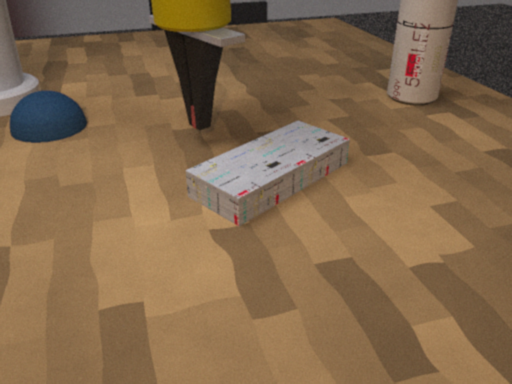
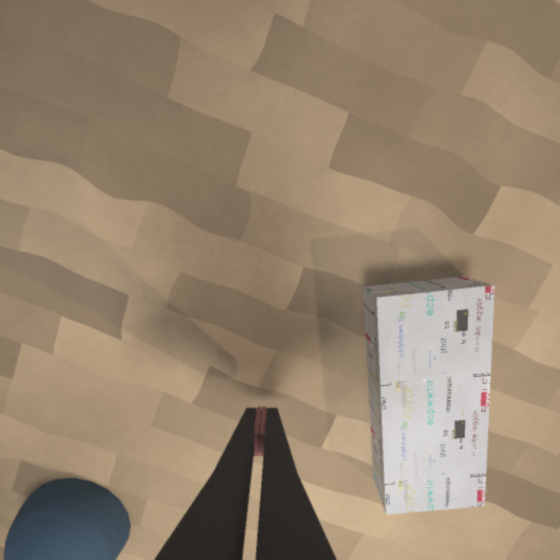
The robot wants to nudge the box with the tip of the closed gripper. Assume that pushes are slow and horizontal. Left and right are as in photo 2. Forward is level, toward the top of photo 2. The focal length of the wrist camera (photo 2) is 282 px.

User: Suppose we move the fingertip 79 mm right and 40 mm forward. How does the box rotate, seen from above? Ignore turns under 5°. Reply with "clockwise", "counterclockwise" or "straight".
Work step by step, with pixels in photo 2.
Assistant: The push goes from [262, 416] to [421, 344].
In photo 2, it goes mostly right.
The center of mass is at [424, 397]. Projected to the push's height, it's at [429, 404].
The push's line passes above the center of mass.
Pushing right, above the center of mass, turns it clockwise.
Answer: clockwise

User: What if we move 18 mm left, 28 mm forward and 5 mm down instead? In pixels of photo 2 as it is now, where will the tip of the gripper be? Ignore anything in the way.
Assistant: [226, 362]
